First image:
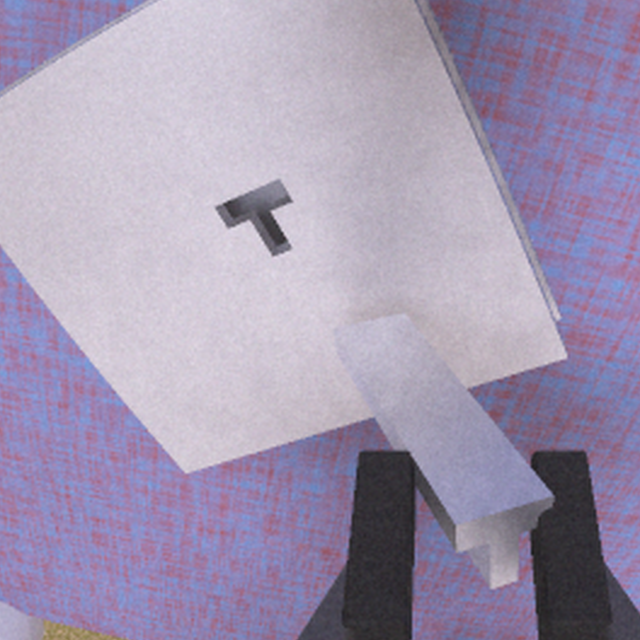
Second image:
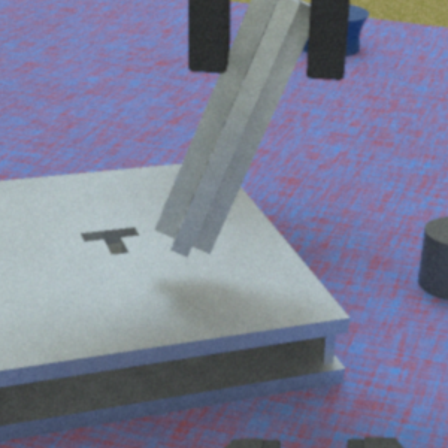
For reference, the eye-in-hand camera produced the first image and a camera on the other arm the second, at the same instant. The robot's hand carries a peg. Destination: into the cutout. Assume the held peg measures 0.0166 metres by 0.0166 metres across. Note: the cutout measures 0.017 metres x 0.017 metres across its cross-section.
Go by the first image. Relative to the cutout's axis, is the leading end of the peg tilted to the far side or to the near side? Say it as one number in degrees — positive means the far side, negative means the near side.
16
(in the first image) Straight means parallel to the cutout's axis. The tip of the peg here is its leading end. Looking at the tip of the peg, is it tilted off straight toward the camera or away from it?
Away
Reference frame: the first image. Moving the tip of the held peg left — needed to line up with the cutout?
Yes
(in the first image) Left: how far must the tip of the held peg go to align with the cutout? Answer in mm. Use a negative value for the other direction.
30.0
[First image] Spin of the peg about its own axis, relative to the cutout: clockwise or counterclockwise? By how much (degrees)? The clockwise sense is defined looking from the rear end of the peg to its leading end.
Clockwise, 22 degrees
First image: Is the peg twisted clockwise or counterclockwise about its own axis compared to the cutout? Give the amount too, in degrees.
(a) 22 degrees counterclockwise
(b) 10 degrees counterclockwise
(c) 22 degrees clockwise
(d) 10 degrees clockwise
c
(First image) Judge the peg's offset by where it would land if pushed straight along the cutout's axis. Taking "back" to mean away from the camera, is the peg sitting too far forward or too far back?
too far back
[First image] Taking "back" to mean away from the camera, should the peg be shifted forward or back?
forward
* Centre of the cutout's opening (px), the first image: x=264, y=223
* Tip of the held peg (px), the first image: x=372, y=352
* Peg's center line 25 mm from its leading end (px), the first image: x=409, y=408
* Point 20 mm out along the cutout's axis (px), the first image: x=246, y=272
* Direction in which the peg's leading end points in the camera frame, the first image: [-0.38, -0.48, 0.79]
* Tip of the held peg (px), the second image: x=181, y=244
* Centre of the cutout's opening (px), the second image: x=114, y=241
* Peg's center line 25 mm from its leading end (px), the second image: x=218, y=161
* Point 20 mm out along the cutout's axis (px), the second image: x=110, y=178
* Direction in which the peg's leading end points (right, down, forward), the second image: [-0.42, 0.81, 0.40]
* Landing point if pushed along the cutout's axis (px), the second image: x=182, y=287
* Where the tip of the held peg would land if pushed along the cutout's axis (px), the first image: x=376, y=318
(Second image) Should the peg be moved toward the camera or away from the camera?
away from the camera
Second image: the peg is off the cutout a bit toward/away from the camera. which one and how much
toward, 29.9 mm
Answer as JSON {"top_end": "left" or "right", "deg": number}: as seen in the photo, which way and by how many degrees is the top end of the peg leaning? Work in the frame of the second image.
{"top_end": "right", "deg": 24}
